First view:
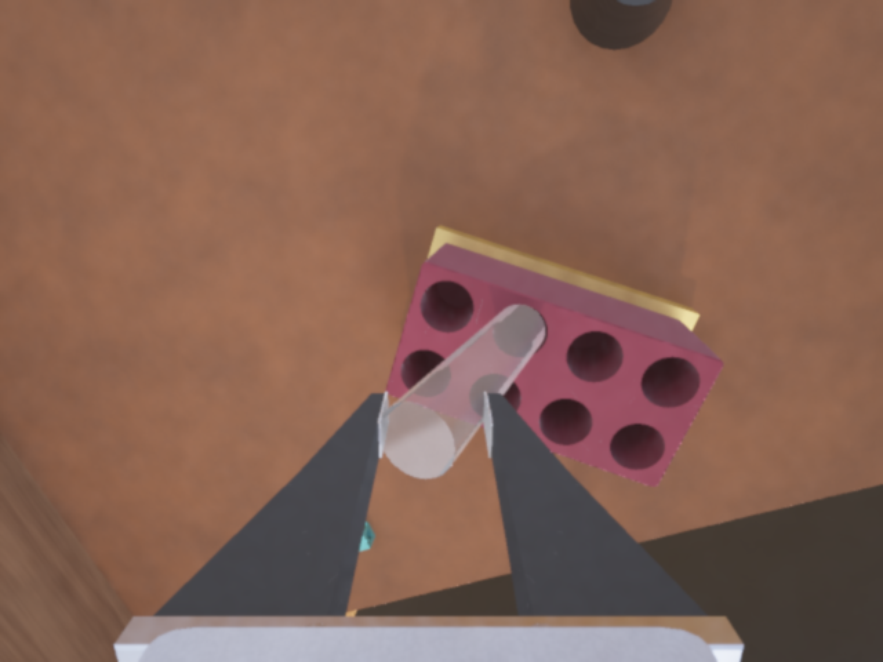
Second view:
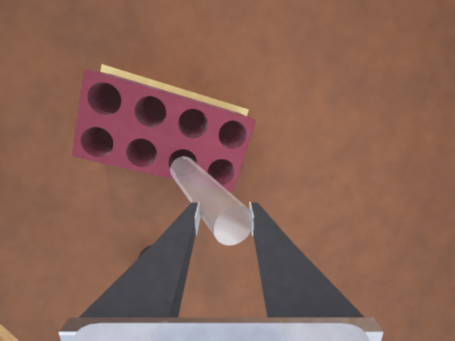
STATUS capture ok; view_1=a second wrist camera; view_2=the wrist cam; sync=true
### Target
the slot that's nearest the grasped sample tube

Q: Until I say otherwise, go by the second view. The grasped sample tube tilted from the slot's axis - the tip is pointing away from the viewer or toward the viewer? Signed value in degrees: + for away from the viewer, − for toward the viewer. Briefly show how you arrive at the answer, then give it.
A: Tip at (182, 168)
50 mm back along its center line: (197, 184)
If it were straight, that would be at (182, 186)
The difference has a component of 1.1 px toward the viewer
At about 1.09 px/mm, that's 1.1 / 1.09 = 1.0 mm
Its back end leans asin(1.0 / 50) = 1° that way, so its tip points away from the viewer
Final answer: 1
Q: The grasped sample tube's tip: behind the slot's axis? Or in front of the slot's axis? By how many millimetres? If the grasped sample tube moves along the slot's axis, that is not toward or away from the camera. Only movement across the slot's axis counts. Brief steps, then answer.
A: The second view: tip at (182, 168), slot at (182, 162)
The first view: tip at (520, 328), slot at (520, 331)
Let g be the gap along the axis, d the offset away from the second view's camera, and s the offset to the right in the second view
s ≈ 0.1 mm
In the second view it looks 6.2 mm out along the axis: 0.27 g + 0.96 d = 6.2
In the first view it looks -2.0 mm out along the axis: 0.31 g - 0.95 d - 0.09 s = -2.0
Solving: g = 7.2 mm, d = 4.4 mm
Final answer: 4.4 mm behind
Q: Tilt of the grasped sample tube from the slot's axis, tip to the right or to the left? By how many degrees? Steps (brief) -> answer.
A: Tip at (182, 168)
50 mm back along its center line: (197, 184)
If it were straight, that would be at (182, 186)
The difference has a component of 14.7 px to the right
At about 1.18 px/mm, that's 14.7 / 1.18 = 12.5 mm
Its back end leans asin(12.5 / 50) = 14° that way, so its tip points to the left
Final answer: 14° left
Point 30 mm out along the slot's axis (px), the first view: (519, 350)
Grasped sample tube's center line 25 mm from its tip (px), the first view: (507, 342)
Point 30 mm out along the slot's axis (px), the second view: (182, 171)
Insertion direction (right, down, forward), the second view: [-0.16, -0.30, 0.94]
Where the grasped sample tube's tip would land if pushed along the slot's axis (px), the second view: (183, 166)
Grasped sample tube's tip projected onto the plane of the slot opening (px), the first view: (520, 324)
